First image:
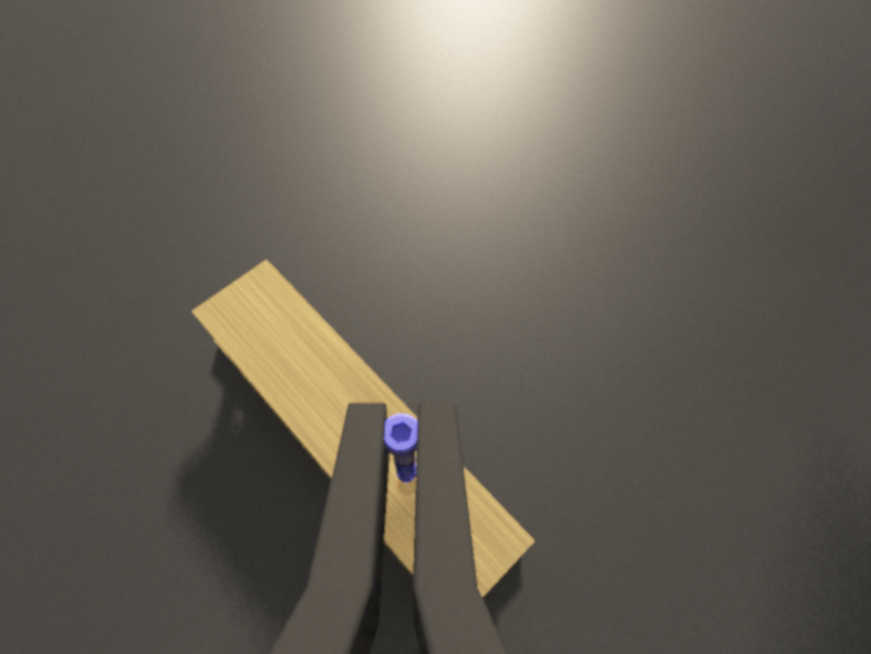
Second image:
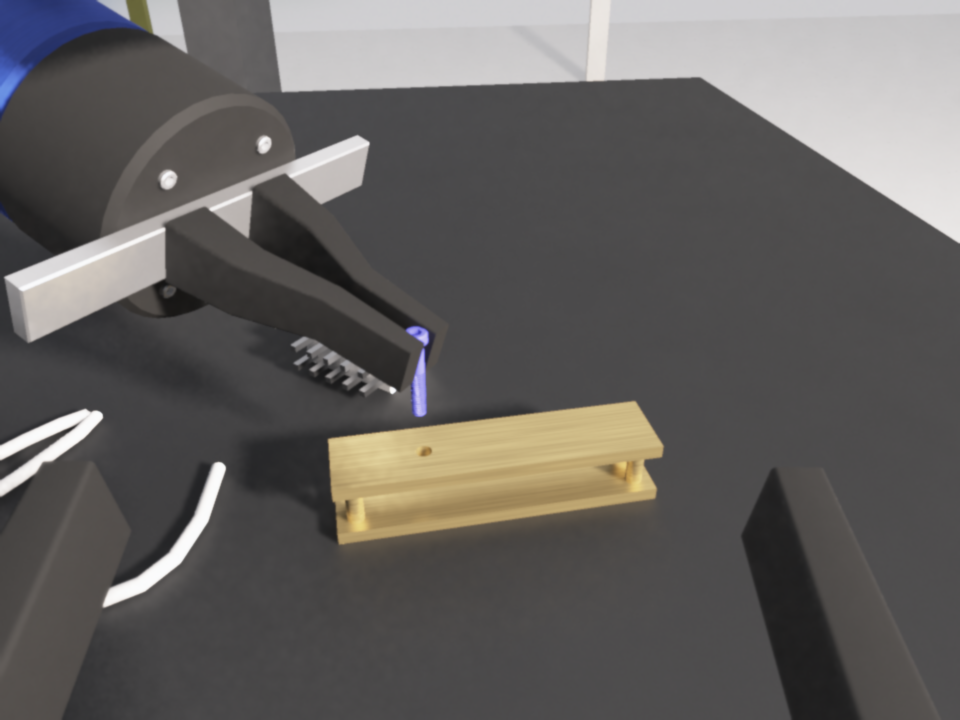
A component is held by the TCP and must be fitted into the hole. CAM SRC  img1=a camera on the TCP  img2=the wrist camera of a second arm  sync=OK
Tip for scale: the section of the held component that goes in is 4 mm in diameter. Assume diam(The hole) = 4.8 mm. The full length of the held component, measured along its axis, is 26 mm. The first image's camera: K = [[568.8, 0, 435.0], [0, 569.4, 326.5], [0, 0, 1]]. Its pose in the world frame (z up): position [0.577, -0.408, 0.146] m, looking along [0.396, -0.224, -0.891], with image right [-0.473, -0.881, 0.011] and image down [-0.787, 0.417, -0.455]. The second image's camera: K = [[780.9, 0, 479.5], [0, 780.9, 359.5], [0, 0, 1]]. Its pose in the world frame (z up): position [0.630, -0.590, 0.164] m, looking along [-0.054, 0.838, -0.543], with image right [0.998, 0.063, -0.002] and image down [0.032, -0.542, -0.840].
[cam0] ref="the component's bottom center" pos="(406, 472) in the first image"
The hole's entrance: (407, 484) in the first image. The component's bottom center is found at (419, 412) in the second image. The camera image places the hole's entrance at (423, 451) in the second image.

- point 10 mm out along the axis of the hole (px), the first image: (405, 473)
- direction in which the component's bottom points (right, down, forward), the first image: [-0.01, 0.47, 0.89]
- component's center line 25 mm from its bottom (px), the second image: (415, 335)
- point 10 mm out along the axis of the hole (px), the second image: (422, 423)
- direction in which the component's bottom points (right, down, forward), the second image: [-0.01, 0.84, 0.55]
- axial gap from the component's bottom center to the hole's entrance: 14 mm
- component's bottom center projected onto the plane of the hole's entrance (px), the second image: (421, 450)
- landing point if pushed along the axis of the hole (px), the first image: (408, 487)
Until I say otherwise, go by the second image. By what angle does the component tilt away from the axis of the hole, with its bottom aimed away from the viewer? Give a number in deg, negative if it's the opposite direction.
1
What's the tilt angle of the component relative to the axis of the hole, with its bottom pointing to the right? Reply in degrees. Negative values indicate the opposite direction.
0
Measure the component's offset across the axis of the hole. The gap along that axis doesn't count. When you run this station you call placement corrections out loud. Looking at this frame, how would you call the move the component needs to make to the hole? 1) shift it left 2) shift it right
2
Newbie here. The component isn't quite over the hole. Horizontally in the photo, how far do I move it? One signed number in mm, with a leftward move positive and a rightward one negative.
-1 mm
